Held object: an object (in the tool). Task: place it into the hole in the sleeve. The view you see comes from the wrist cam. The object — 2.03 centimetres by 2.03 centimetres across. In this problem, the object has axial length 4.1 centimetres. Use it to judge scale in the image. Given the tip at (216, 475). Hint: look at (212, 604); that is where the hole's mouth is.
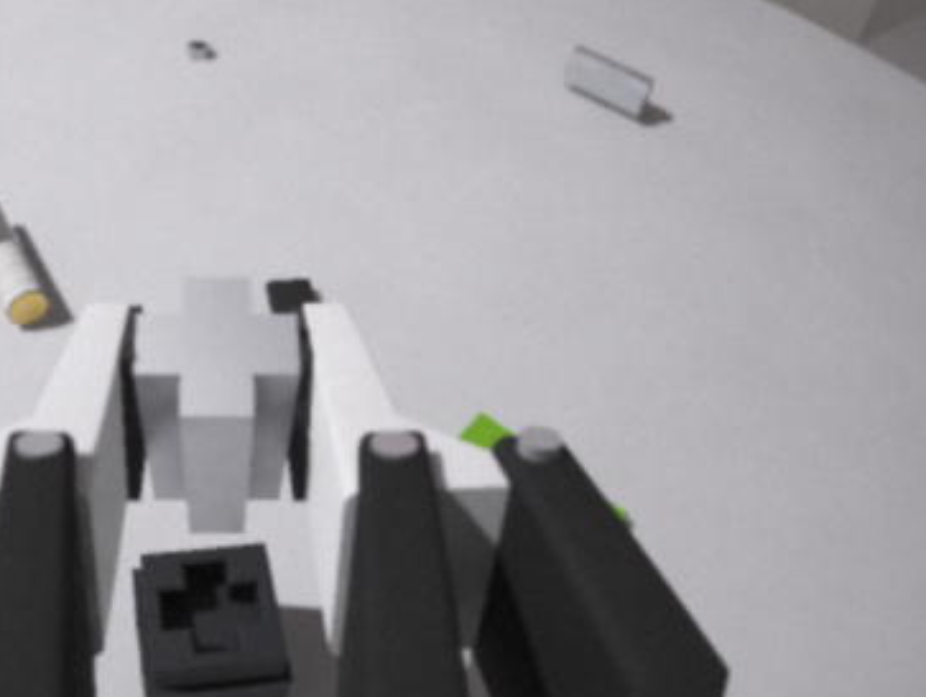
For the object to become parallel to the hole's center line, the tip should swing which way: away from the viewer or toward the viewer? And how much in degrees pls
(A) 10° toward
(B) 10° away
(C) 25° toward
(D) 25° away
A
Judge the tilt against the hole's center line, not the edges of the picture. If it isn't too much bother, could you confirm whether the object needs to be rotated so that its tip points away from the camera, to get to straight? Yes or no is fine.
No
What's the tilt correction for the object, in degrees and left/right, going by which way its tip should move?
2° left
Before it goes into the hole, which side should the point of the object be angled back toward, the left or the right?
It should be angled back toward the left.
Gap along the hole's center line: 45.4 mm
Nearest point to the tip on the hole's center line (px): (225, 486)
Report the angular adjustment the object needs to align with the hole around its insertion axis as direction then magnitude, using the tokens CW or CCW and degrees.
CCW 8
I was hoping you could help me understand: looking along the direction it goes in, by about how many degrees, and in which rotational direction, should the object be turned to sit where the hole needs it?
8° counterclockwise
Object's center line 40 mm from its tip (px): (216, 347)
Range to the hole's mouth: 18.5 cm
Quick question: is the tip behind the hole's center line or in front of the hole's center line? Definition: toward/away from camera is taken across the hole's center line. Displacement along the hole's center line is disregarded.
Behind
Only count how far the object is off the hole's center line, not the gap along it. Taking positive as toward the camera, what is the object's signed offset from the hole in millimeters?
-2.0 mm
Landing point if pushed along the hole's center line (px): (205, 595)
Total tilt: 10°
